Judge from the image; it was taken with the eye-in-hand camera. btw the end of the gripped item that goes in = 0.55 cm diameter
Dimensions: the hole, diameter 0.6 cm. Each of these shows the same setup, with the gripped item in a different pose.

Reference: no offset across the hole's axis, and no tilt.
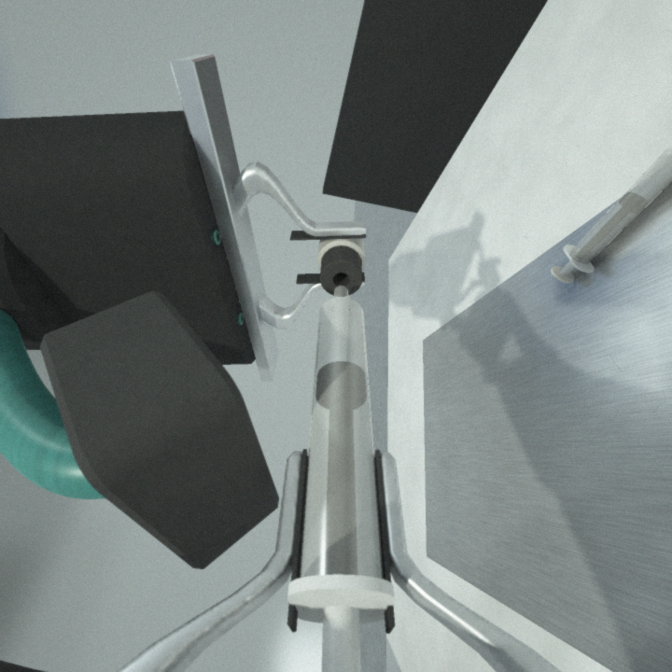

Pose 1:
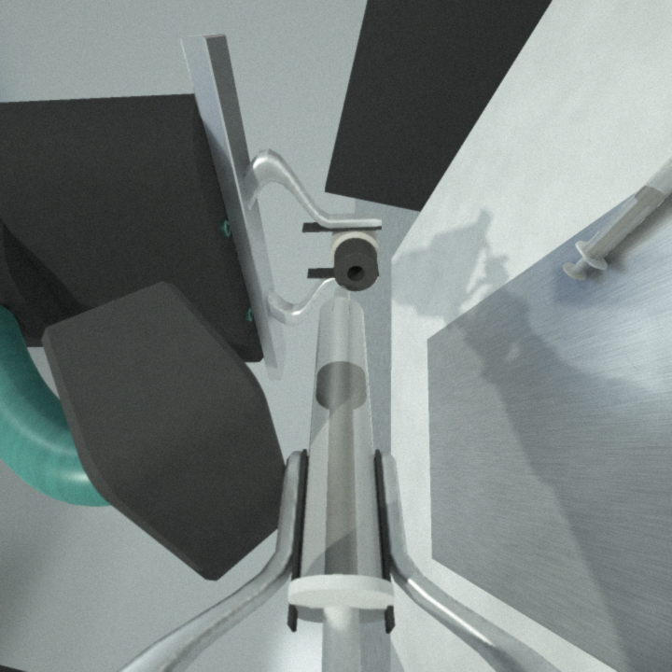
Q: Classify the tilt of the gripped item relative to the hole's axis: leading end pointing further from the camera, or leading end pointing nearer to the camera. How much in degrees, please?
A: 0.0°

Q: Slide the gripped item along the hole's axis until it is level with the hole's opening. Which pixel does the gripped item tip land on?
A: (341, 284)

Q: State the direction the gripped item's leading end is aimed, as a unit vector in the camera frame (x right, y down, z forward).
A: [0.01, -0.68, 0.73]

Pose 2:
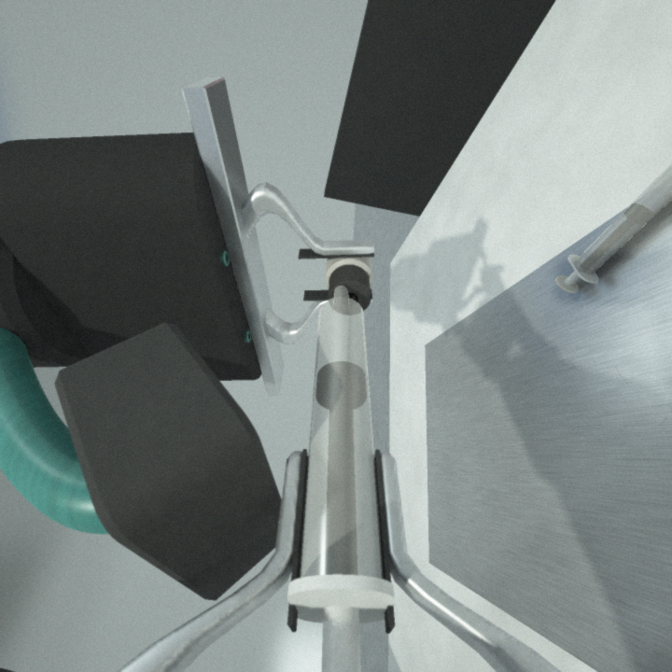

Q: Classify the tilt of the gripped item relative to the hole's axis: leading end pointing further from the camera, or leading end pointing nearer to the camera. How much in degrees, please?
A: 0.0°

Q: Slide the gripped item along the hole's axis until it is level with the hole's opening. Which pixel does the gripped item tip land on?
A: (341, 287)

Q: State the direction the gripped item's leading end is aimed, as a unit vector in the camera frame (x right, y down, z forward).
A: [0.01, -0.68, 0.73]

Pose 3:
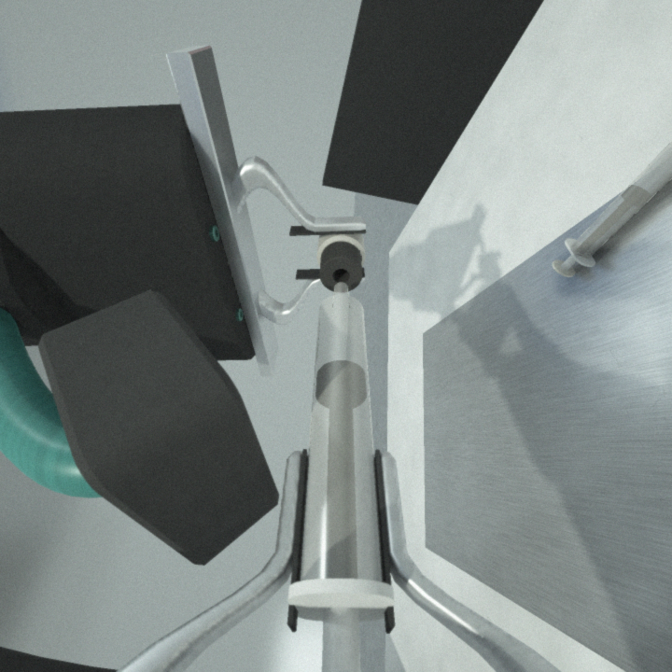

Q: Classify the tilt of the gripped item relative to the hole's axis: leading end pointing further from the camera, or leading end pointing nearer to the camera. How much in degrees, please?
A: Nearer, 0.1°

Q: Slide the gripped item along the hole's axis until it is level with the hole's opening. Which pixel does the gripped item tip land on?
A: (341, 275)

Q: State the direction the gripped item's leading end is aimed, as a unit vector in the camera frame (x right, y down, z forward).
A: [0.01, -0.70, 0.72]

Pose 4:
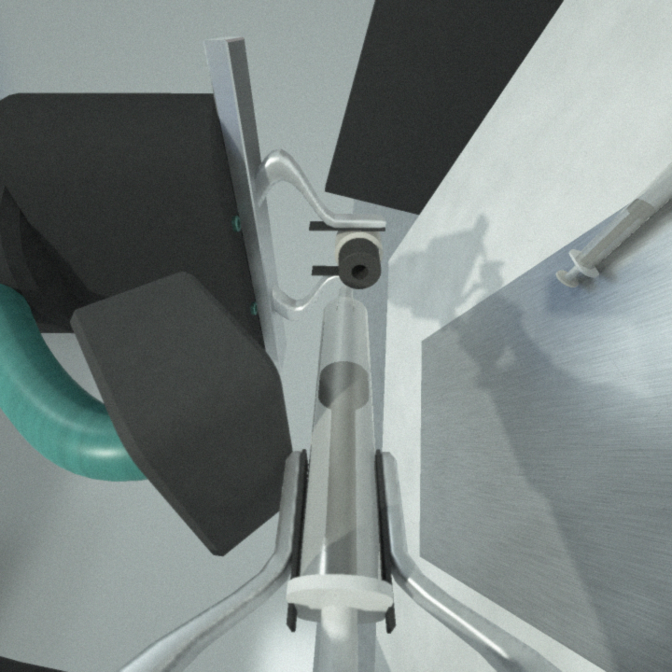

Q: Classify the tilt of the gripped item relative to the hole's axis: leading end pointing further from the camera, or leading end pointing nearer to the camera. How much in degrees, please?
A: 0.0°

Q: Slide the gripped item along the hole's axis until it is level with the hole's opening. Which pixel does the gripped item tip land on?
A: (345, 277)

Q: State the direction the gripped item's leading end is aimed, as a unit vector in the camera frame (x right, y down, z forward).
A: [0.03, -0.68, 0.73]

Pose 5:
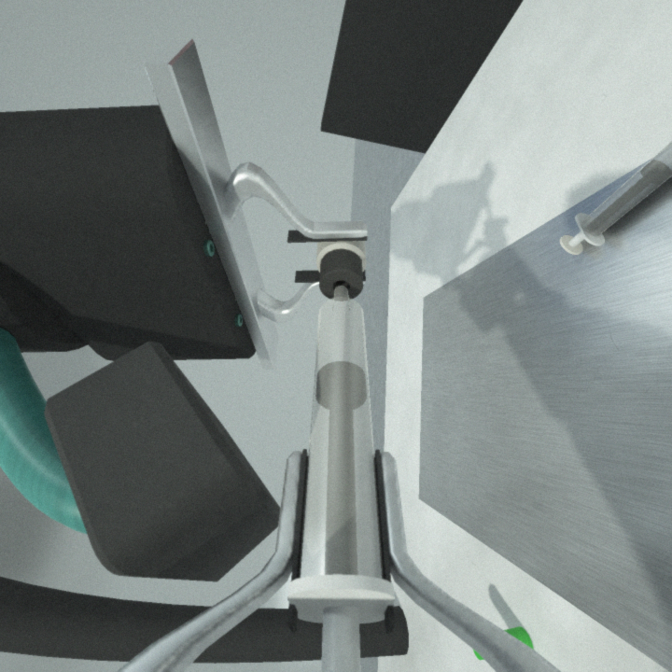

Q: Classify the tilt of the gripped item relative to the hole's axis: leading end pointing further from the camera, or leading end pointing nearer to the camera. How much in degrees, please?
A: Further, 9.8°

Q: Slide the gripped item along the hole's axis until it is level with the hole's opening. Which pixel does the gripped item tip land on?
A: (341, 286)

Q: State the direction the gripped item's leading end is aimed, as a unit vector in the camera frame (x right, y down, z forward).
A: [0.01, -0.68, 0.73]

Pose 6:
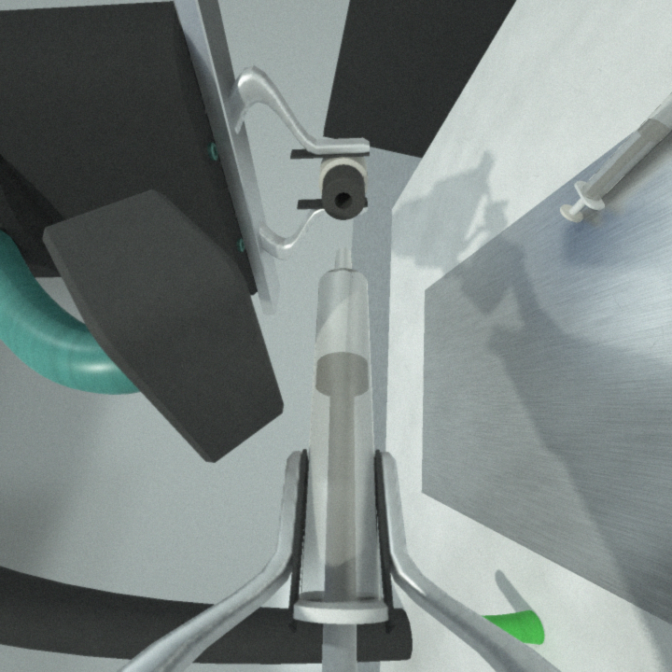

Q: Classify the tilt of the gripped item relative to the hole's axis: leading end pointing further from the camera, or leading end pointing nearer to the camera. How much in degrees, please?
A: Nearer, 8.0°

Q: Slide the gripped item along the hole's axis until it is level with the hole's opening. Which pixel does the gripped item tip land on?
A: (343, 209)

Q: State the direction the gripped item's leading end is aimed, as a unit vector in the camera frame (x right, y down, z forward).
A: [0.02, -0.84, 0.53]

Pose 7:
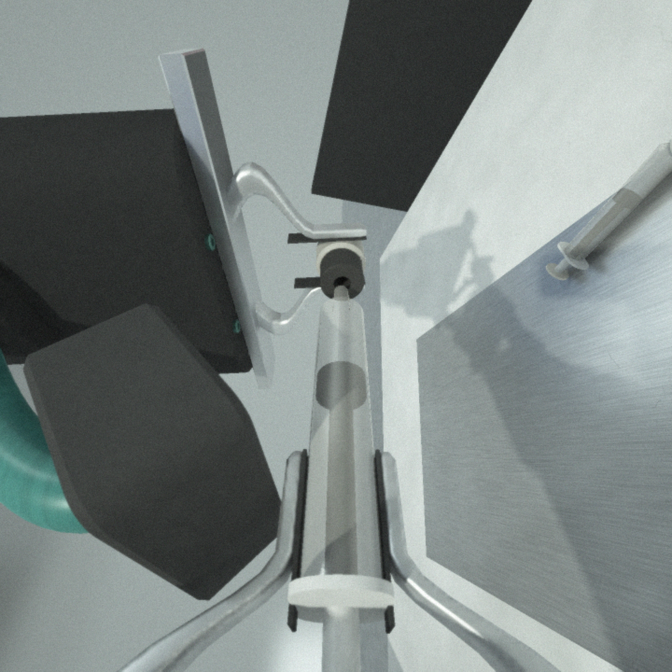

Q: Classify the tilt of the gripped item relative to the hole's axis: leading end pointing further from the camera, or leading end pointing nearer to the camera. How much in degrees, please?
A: Further, 0.2°

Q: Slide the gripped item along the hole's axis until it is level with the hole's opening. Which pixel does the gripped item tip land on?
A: (341, 287)

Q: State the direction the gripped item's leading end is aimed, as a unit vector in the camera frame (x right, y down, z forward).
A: [0.01, -0.68, 0.73]
